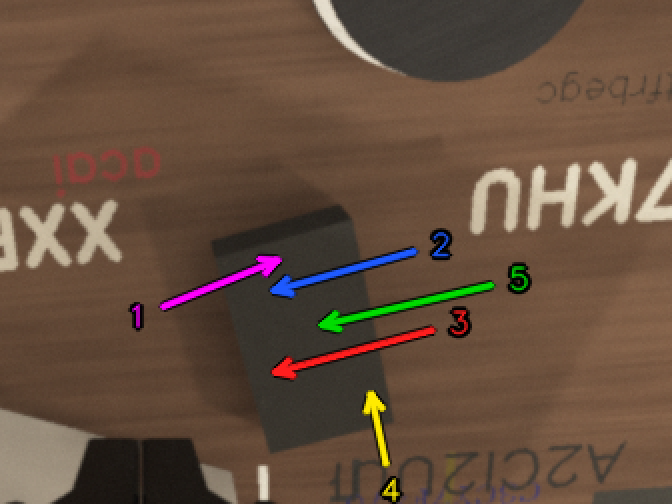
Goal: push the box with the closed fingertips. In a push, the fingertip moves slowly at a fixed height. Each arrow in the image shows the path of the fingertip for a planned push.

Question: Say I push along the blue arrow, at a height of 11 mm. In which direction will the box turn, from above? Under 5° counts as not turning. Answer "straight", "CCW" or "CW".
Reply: CCW
